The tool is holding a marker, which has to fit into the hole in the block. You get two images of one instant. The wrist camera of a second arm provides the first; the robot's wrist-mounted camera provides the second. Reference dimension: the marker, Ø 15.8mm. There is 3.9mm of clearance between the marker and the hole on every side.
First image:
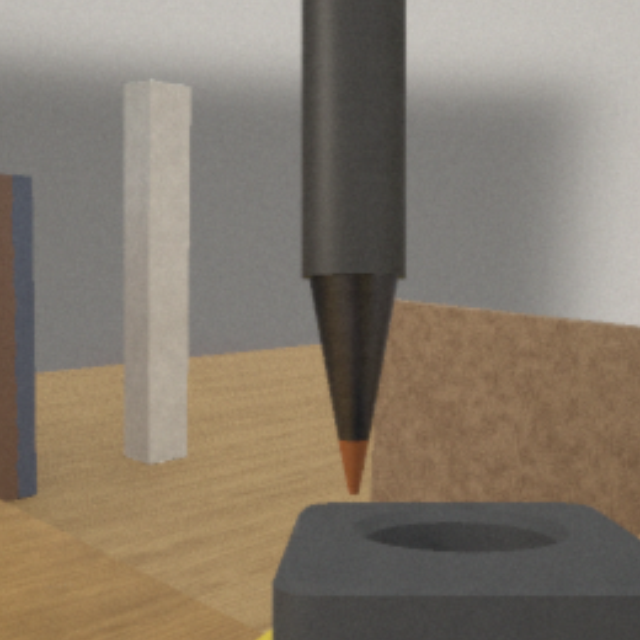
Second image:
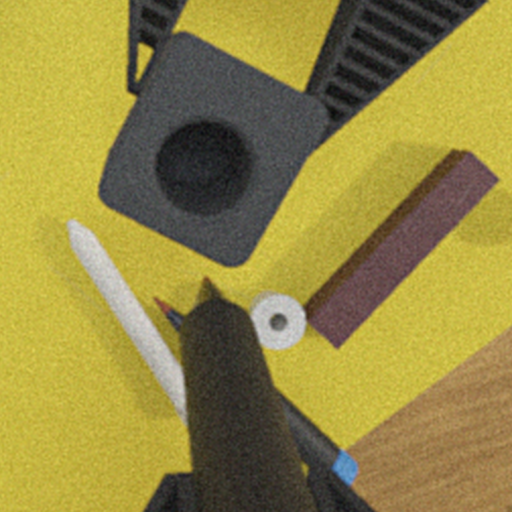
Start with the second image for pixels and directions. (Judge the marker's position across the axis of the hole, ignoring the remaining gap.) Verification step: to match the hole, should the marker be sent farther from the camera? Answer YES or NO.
NO
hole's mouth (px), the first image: (460, 527)
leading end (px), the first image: (353, 493)
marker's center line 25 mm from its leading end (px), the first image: (353, 327)
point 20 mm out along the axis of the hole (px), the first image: (460, 366)
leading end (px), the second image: (205, 278)
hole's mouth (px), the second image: (203, 170)
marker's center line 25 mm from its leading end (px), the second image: (214, 320)
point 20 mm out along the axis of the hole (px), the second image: (210, 190)
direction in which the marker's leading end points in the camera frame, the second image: [0.01, -0.18, 0.98]
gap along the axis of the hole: 0.5 mm
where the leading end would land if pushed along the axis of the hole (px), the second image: (205, 277)
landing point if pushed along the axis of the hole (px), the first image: (353, 496)

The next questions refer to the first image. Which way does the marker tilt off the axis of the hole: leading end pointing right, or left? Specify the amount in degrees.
0°
